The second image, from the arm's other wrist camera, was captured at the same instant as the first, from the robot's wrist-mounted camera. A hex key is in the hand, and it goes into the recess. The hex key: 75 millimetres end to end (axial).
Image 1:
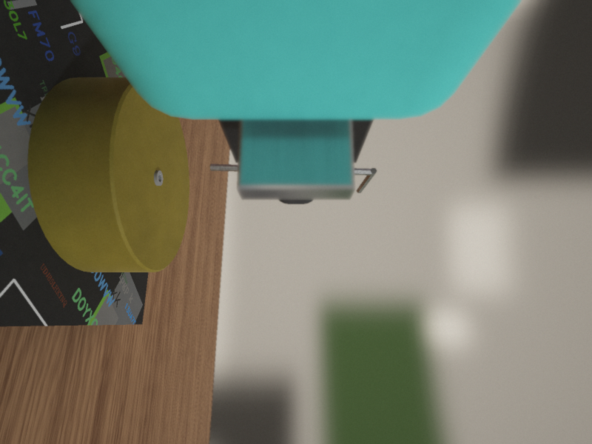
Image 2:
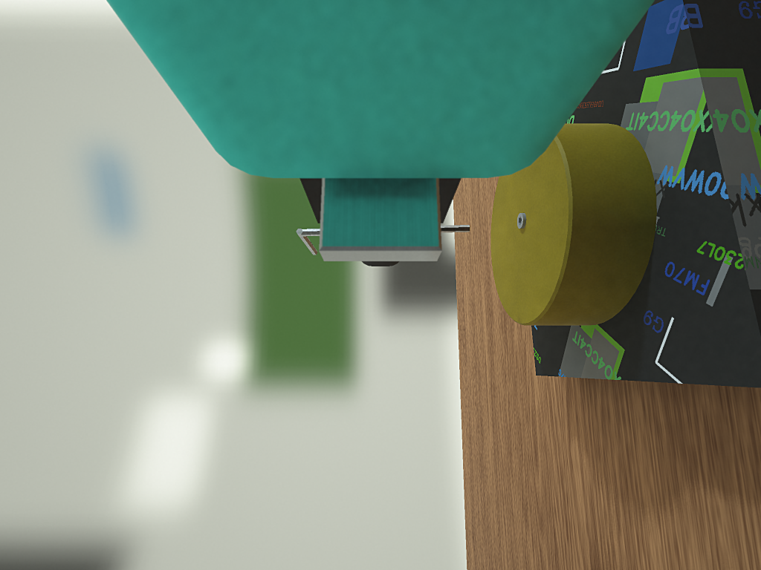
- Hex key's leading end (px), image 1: [210, 167]
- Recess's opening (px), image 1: [160, 178]
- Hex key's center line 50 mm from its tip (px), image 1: [322, 170]
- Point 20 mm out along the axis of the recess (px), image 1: [204, 178]
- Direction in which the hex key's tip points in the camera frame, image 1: [-1.00, -0.02, -0.07]
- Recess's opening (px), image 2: [520, 220]
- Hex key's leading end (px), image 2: [469, 228]
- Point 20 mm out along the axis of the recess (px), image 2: [474, 220]
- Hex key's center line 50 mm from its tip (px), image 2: [353, 231]
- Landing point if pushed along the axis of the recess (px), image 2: [522, 228]
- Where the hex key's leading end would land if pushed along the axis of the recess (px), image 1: [159, 167]
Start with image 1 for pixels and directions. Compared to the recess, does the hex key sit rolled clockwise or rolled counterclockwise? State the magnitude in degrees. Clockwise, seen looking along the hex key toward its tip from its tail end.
Can't tell exactly from this view: somewhere between 31 degrees clockwise and 10 degrees counterclockwise. A closer look or another angle would help.
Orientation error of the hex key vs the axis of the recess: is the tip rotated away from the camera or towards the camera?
Towards
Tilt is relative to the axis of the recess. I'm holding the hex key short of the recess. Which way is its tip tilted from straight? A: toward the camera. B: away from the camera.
A
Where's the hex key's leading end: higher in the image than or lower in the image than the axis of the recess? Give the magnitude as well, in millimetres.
Higher, 5 mm
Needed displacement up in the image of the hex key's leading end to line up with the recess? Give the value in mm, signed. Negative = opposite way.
-5
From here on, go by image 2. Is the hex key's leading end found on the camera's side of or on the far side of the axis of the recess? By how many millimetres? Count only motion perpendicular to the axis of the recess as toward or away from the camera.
Camera's side, 3 mm
